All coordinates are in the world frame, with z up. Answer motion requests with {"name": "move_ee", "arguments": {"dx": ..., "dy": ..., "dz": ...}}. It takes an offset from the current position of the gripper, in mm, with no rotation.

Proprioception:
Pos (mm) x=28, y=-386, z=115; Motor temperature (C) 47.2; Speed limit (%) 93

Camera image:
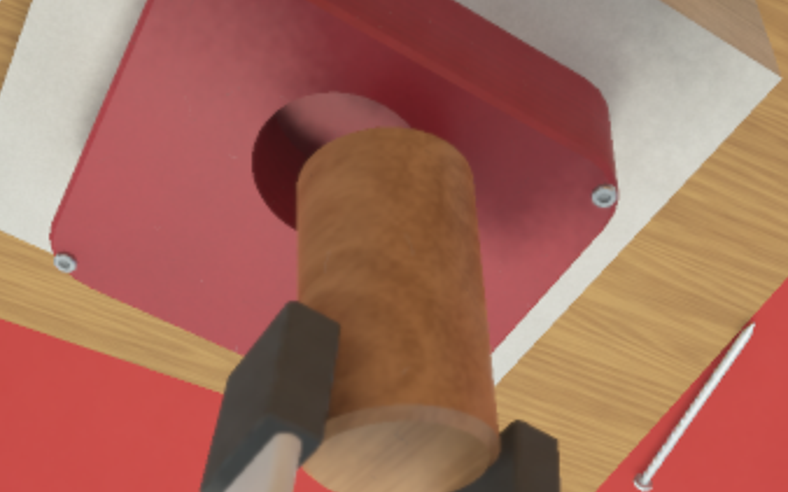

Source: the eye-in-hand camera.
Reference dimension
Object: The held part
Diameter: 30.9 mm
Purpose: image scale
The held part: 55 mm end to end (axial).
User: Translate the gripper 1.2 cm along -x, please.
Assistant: {"name": "move_ee", "arguments": {"dx": -12, "dy": 0, "dz": 0}}
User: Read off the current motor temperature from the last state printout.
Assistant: 47.2 C
